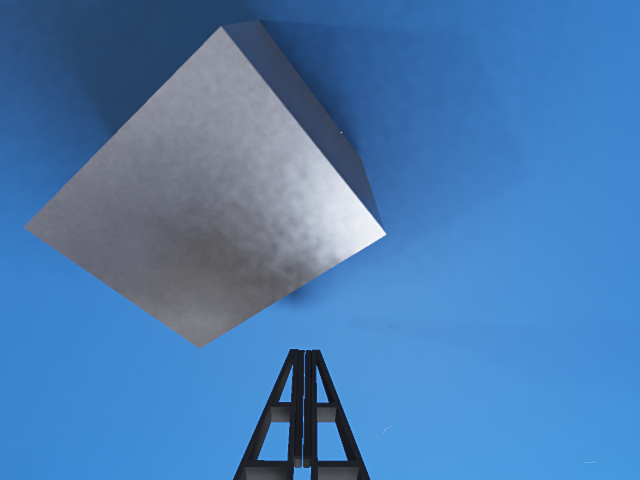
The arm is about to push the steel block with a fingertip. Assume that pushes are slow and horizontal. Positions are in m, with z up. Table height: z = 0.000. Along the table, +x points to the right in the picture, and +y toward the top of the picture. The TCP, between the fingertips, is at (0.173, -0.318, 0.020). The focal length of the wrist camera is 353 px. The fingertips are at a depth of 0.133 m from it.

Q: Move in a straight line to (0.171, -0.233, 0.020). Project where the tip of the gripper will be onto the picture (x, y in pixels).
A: (291, 123)

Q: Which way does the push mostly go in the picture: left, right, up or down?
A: up

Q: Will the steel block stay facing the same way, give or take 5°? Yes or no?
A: No

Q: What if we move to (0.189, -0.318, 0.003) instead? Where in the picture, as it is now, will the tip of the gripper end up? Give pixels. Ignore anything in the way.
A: (345, 320)

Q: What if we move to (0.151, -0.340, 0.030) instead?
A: (248, 415)

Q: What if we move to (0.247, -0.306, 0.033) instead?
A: (530, 358)
